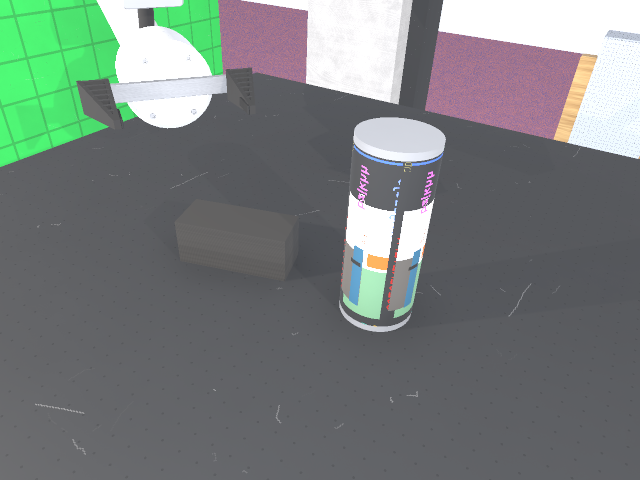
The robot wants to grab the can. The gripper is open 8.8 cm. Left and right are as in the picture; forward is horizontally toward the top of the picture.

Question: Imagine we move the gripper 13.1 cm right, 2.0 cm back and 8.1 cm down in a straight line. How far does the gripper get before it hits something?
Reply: About 12.4 cm
